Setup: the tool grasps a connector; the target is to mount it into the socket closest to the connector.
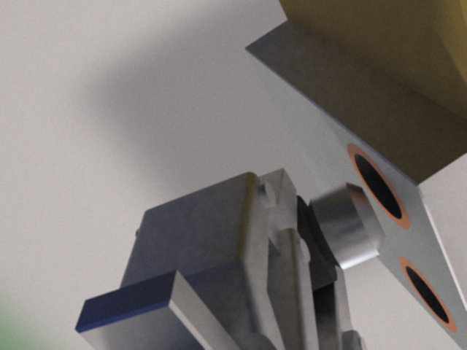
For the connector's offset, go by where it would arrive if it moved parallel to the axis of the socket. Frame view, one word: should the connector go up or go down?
up
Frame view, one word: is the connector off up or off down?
down
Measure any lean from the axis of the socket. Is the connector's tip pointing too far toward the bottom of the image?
Yes
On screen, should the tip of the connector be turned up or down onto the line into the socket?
up
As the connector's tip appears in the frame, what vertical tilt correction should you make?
Tip tilted up
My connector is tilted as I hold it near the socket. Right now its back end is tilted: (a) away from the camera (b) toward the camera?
a
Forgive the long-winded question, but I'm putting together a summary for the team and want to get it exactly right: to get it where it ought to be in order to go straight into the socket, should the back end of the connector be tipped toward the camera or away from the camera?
Toward
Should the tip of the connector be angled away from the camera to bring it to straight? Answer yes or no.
yes
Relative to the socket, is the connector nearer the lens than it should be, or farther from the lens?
Nearer
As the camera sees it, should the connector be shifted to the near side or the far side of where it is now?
the far side
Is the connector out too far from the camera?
No
